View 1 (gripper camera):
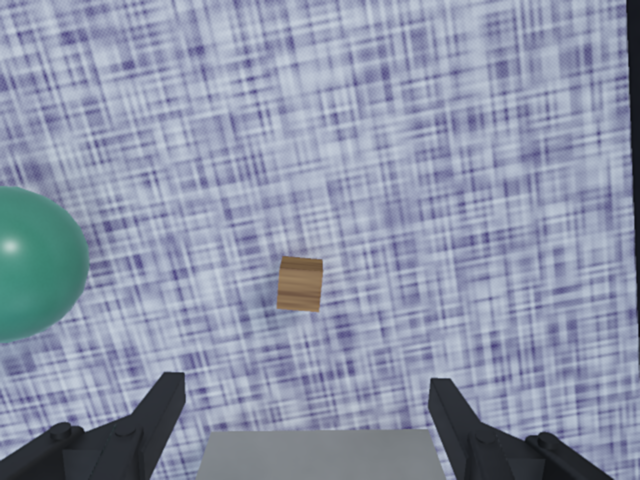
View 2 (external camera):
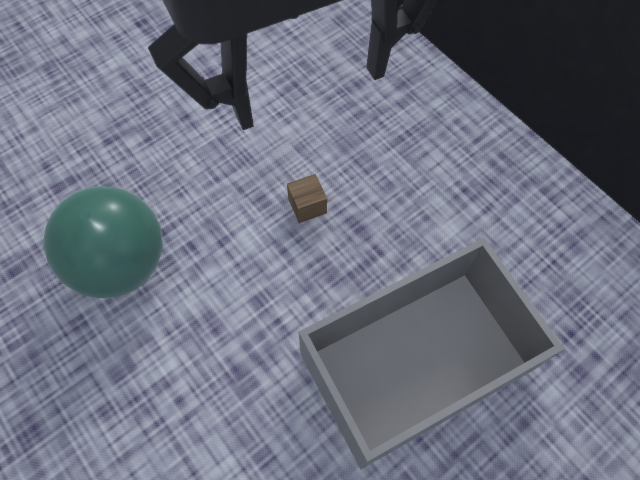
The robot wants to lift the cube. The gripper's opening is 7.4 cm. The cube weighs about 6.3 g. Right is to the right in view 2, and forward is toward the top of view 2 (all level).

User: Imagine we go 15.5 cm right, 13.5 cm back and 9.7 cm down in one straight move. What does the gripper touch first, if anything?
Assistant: The tray
